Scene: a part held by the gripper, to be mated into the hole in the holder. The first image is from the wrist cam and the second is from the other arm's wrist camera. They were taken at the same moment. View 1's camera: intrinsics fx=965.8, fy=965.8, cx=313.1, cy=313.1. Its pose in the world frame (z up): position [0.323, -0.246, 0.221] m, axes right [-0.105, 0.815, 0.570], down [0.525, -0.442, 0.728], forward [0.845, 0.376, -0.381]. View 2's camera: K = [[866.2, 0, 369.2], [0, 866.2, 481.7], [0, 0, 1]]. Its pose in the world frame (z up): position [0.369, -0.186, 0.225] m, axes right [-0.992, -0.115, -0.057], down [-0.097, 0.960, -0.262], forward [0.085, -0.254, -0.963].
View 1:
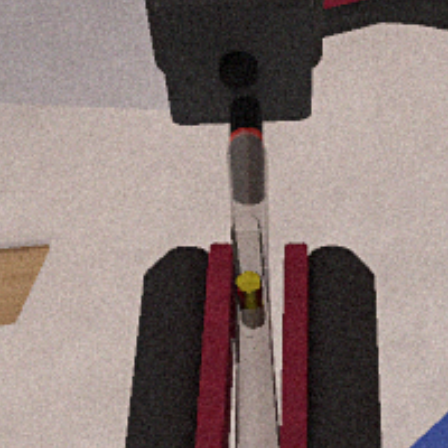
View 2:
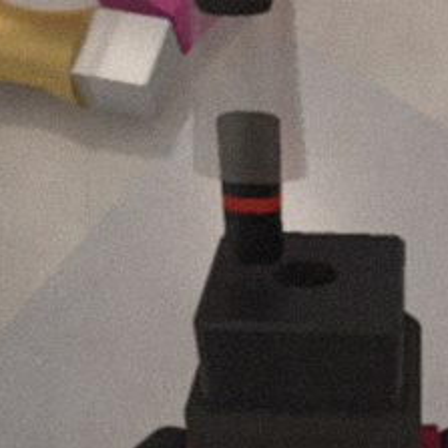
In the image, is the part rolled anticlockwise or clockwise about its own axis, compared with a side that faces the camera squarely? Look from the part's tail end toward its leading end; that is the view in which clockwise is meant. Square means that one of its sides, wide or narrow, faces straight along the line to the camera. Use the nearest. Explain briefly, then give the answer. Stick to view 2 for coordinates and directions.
Across its leading end, its midline runs from [226, 253] to [283, 256]
Square to the camera, that would run from [226, 255] to [283, 254]
So it's rolled about 8° clockwise
=> Clockwise
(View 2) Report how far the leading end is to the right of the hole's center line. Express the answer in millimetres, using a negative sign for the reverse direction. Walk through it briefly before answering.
Leading end at [254, 254], hole at [305, 274]
Gap along the axis ≈ 1.5 mm
Pushed straight in, it lands at [256, 275]
Its miss has a component of 48.7 px to the left
Scale that way ≈ 15.35 px/mm
Offset = 48.7 / 15.35 = 3.2 mm
=> -3.2
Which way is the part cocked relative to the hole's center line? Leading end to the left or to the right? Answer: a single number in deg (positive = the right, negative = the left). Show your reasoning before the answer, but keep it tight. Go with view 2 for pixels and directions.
Leading end at [254, 254]
10 mm back along its center line: [246, 94]
If it were straight, that would be at [240, 94]
The difference has a component of 6.5 px to the right
At about 17.97 px/mm, that's 6.5 / 17.97 = 0.4 mm
Its tail end leans asin(0.4 / 10) = 2° that way, so its leading end points to the left
=> -2
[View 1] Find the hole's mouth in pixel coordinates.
[238, 70]
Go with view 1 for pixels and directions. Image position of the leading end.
[245, 111]
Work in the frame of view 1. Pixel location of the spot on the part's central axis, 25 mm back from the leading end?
[255, 372]
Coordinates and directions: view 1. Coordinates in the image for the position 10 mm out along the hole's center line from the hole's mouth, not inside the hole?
[243, 166]
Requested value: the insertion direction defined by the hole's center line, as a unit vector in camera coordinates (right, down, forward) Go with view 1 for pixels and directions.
[-0.07, -0.85, 0.52]
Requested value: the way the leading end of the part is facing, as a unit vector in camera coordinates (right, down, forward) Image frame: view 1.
[-0.07, -0.83, 0.55]
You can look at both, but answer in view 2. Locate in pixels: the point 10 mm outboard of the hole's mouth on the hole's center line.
[298, 120]
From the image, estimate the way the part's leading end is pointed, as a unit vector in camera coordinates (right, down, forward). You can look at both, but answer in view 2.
[-0.05, 0.72, 0.69]
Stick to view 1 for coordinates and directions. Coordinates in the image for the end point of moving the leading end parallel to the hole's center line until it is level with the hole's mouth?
[245, 98]
